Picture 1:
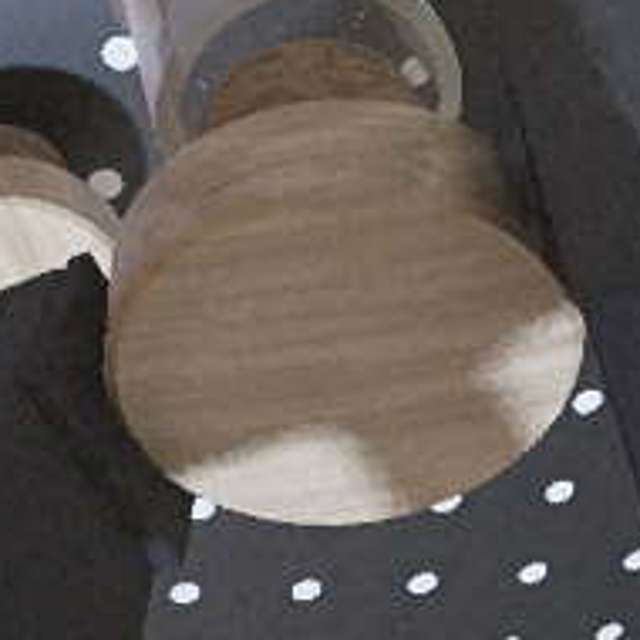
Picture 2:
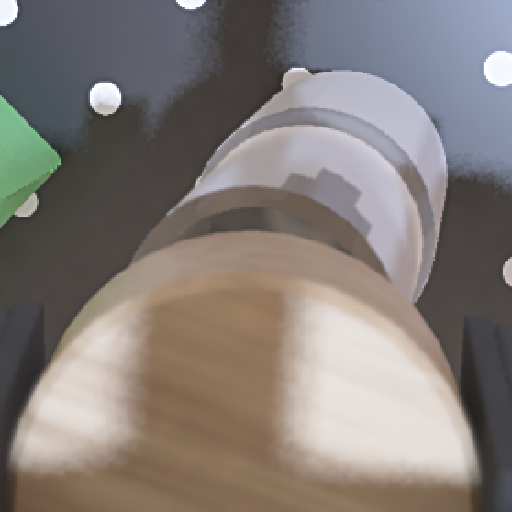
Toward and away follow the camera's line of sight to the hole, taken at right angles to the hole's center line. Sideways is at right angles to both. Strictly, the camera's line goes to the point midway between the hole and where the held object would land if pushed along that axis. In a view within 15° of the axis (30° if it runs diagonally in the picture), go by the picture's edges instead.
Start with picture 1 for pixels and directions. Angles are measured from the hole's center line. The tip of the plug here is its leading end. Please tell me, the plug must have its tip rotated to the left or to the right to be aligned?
To the left.
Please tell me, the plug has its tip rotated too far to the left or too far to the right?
Too far to the right.
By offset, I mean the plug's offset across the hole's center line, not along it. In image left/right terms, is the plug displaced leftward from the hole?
Yes
